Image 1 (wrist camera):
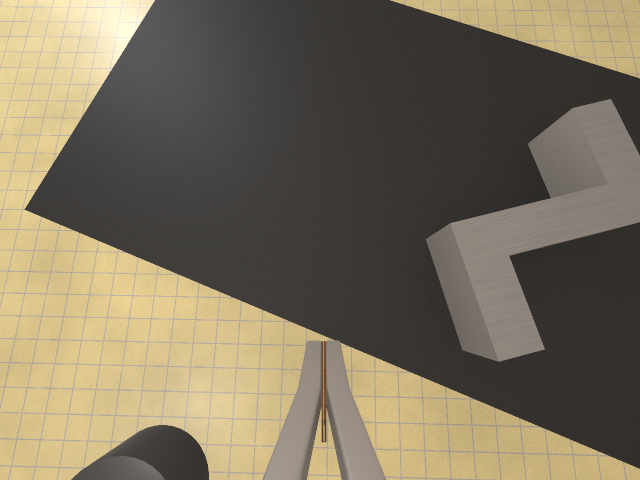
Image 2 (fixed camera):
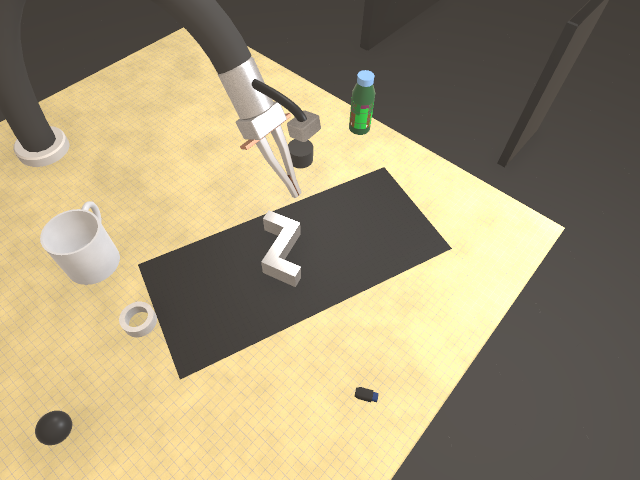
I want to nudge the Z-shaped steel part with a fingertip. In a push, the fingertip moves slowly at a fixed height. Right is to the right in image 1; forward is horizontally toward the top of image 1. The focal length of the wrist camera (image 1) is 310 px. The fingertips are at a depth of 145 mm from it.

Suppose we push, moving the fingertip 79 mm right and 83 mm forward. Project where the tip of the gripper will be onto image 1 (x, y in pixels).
(475, 182)

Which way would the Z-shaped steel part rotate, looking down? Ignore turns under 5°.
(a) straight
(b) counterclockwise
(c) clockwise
c

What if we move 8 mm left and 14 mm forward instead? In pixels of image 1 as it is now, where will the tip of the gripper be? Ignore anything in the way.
(305, 318)

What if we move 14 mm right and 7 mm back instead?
(353, 366)

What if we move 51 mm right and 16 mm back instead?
(435, 386)

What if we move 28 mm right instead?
(384, 350)
